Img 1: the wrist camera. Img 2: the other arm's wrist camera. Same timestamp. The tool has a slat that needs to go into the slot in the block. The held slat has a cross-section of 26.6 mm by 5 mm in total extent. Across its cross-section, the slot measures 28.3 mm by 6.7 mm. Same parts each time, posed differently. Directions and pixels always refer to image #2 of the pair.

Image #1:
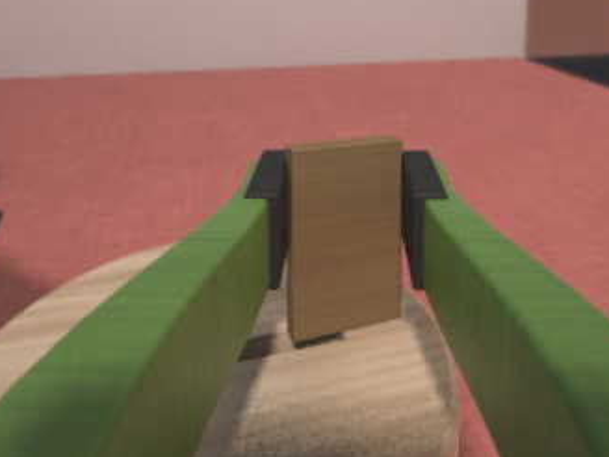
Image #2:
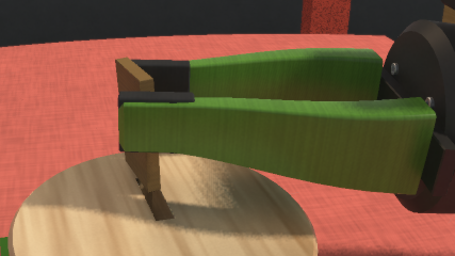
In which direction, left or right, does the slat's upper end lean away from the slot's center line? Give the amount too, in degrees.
4° left
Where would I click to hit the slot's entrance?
(154, 197)

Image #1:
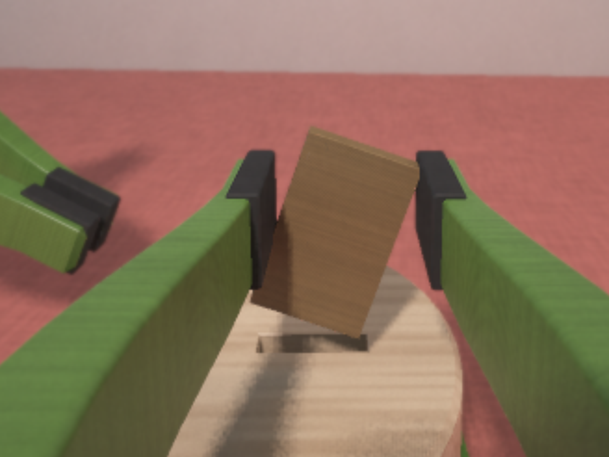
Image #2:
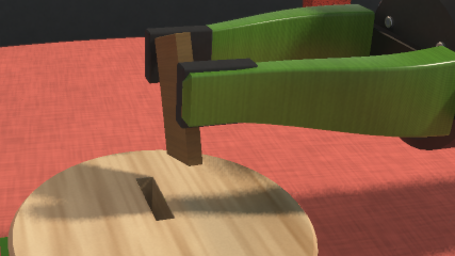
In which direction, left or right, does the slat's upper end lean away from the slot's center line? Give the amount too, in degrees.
7° left
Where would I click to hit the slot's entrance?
(154, 197)

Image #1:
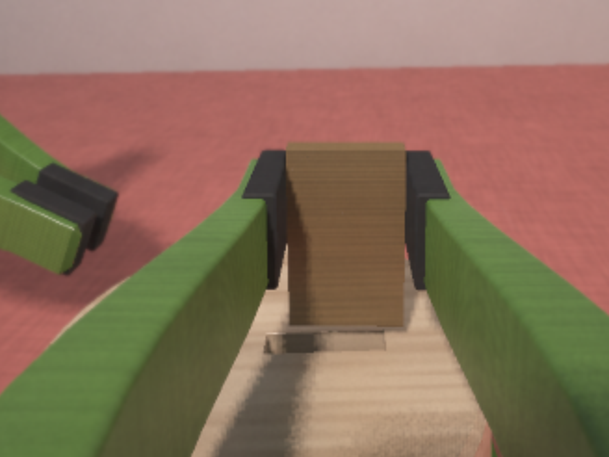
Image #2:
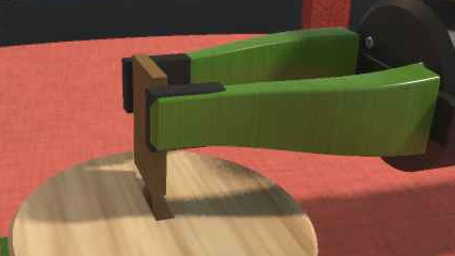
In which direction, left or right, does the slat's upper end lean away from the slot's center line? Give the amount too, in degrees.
1° left
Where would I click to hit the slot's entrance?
(154, 197)

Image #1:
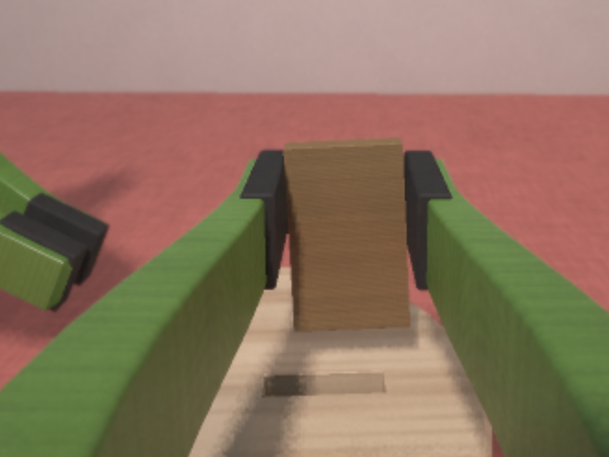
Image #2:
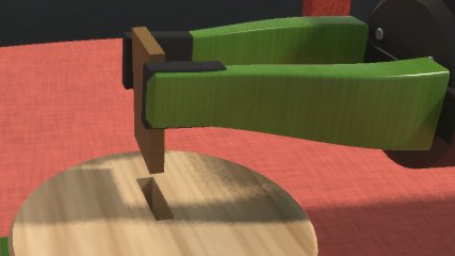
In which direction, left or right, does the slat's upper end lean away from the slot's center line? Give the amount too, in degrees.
1° left
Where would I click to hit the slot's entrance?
(154, 197)

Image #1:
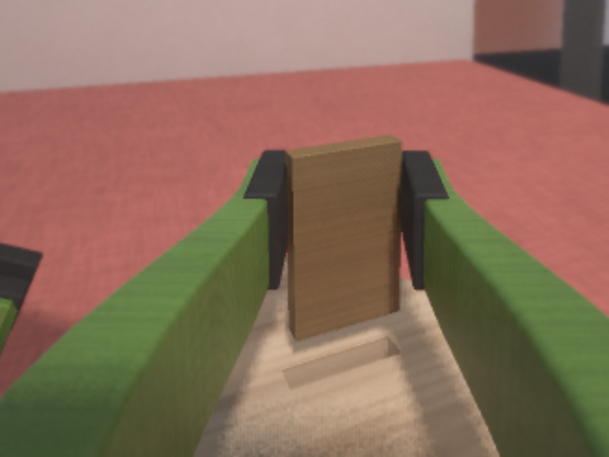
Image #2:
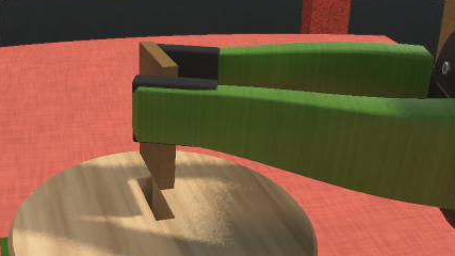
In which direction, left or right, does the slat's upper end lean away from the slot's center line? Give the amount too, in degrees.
0°
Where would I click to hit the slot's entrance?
(154, 197)
